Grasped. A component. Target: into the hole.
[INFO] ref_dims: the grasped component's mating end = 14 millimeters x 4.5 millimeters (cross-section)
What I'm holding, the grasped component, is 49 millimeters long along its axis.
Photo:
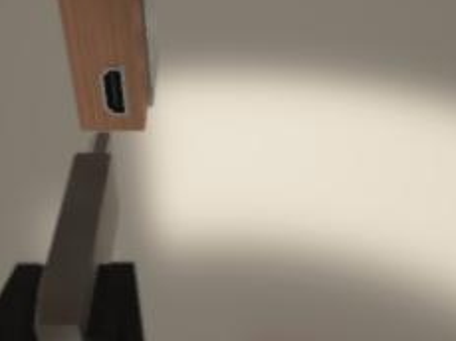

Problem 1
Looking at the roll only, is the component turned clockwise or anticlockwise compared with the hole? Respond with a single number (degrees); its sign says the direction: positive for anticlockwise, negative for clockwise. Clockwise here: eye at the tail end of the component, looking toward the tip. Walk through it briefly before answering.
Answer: Across its tip, its midline runs from (93, 154) to (113, 154)
Matched to the hole, that would run from (93, 154) to (113, 154)
So it's rolled about 0°
=> 0

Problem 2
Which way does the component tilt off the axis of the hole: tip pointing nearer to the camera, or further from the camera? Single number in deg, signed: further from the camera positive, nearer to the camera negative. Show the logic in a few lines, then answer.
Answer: Tip at (103, 154)
30 mm back along its center line: (82, 260)
If it were straight, that would be at (82, 260)
The difference has a component of 0.0 px further from the camera
At about 3.4 px/mm, that's 0.0 / 3.4 = 0.0 mm
Its tail end leans asin(0.0 / 30) = 0° that way
=> 0

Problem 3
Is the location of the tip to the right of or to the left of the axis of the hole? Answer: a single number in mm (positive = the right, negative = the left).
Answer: +0.6

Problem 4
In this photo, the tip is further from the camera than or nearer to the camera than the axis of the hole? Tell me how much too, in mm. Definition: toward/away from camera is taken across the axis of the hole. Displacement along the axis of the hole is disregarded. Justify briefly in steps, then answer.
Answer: Tip at (103, 154), hole at (113, 92)
Gap along the axis ≈ 32.0 mm
Pushed straight in, it lands at (119, 74)
Its miss has a component of 18.2 px nearer to the camera
Scale that way ≈ 3.02 px/mm
Offset = 18.2 / 3.02 = 6.0 mm
=> nearer, 6.0 mm

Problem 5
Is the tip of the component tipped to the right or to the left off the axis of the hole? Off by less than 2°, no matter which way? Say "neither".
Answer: neither
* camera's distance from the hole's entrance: 17.1 cm
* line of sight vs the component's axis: 42°
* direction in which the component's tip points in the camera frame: [-0.01, -0.62, 0.79]
